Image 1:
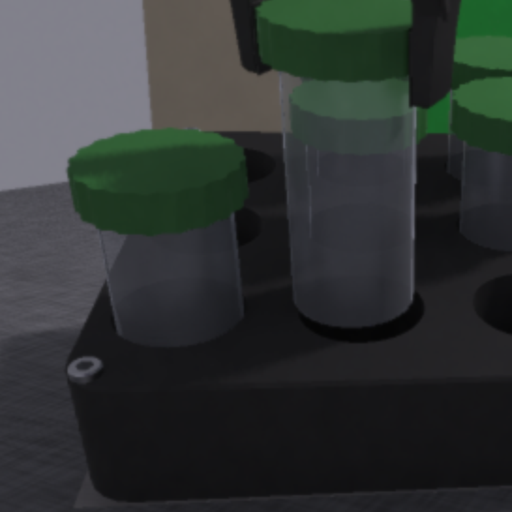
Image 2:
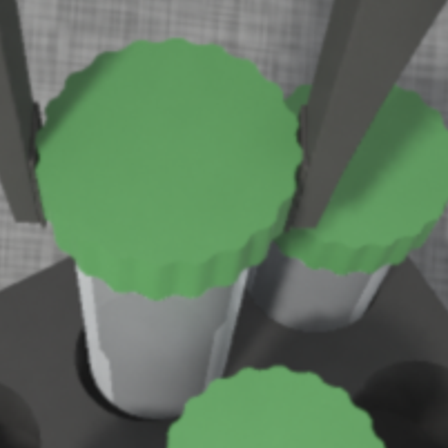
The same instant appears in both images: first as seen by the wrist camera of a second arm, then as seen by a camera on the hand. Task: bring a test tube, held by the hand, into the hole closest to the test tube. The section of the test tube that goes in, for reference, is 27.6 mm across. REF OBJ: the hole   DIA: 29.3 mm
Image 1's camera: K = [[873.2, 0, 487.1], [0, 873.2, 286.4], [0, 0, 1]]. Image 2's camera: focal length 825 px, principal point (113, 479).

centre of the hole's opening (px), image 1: (361, 307)
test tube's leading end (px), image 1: (353, 298)
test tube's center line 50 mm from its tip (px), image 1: (348, 90)
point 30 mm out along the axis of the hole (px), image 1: (359, 189)
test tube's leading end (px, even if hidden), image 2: (157, 357)
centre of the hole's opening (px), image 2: (144, 355)
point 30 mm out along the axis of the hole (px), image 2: (145, 283)
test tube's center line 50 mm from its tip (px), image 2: (164, 218)
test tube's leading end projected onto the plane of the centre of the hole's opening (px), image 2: (157, 359)
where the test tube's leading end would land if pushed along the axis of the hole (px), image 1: (354, 302)

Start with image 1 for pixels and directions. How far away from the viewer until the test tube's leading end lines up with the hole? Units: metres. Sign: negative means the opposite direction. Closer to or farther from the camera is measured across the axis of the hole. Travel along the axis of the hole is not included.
-0.0022

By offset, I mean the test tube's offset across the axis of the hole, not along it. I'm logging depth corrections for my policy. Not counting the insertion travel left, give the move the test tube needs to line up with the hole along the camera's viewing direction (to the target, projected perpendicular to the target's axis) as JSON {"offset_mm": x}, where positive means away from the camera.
{"offset_mm": -2.2}

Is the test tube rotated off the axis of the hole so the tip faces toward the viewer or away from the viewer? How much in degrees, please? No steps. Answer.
0°
